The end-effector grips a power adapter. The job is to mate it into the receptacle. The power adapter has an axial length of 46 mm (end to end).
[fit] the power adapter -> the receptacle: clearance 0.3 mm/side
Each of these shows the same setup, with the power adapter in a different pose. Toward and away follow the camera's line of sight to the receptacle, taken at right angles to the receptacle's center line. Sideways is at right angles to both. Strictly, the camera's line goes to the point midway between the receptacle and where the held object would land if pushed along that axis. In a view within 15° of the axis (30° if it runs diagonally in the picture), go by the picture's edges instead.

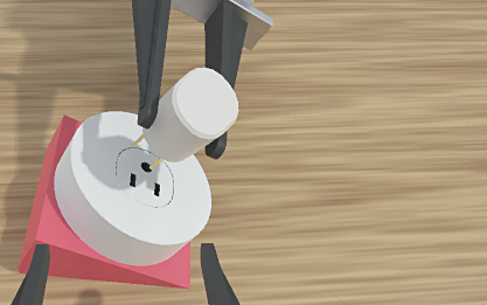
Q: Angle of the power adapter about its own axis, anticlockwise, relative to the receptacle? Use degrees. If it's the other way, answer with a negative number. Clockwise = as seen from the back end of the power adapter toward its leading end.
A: -31.5
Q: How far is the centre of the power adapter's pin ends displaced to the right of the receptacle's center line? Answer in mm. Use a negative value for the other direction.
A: -6.1
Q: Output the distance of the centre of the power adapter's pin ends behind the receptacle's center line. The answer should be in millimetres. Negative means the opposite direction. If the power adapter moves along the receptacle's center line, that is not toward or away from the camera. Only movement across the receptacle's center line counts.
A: 4.5
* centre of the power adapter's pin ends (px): [152, 147]

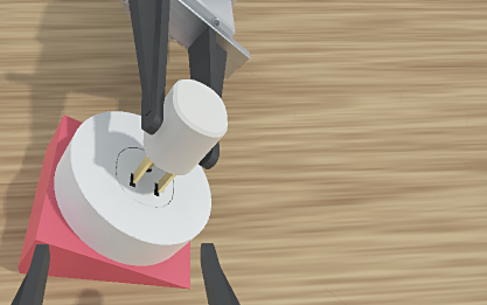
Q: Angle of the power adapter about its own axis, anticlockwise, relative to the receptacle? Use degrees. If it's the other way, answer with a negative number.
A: 0.0
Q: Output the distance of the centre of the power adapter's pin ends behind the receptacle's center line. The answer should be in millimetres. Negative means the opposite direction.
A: -0.2
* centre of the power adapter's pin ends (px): [147, 174]

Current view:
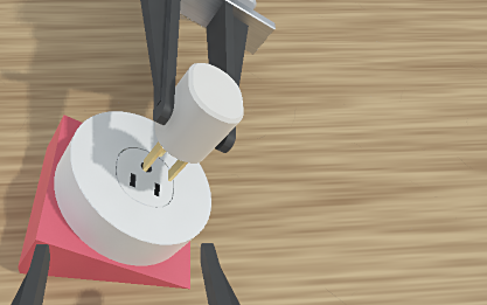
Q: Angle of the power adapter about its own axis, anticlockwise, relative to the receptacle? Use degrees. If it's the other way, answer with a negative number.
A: 0.0
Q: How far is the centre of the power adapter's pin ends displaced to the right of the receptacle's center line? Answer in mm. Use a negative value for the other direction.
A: 0.0
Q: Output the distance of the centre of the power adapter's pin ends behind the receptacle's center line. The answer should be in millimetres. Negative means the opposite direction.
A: 0.0
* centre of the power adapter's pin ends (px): [157, 162]

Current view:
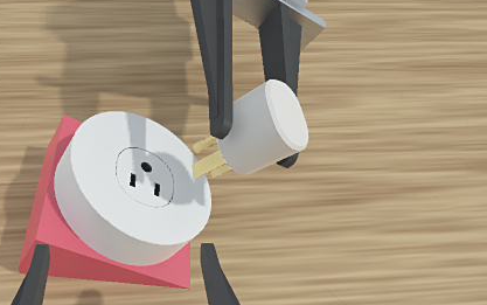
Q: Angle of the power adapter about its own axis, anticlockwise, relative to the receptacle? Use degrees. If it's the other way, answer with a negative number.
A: 30.5
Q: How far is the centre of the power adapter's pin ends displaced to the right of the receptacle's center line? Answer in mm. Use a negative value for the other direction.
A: 13.6
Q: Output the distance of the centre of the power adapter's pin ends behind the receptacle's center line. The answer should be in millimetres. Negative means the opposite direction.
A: 10.1
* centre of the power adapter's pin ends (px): [199, 161]

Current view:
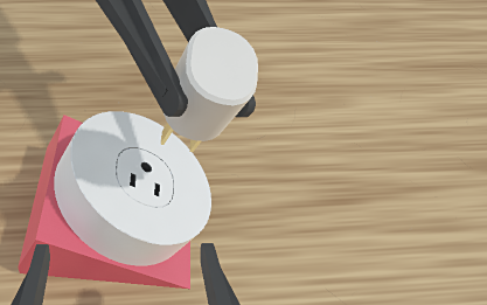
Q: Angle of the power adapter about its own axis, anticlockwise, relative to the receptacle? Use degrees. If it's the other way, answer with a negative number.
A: 2.2
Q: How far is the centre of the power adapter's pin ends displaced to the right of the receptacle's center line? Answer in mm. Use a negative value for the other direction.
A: -1.7
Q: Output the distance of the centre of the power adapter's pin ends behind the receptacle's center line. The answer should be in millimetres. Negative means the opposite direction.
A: 1.1
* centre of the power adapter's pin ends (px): [178, 131]

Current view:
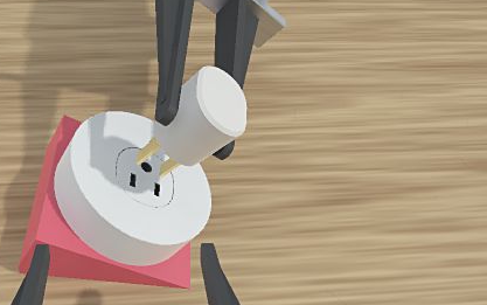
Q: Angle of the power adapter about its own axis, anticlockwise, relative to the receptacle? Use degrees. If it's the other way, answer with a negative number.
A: 0.0
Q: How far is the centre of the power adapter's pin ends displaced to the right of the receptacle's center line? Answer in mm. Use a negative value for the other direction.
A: -4.2
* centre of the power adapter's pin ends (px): [150, 155]
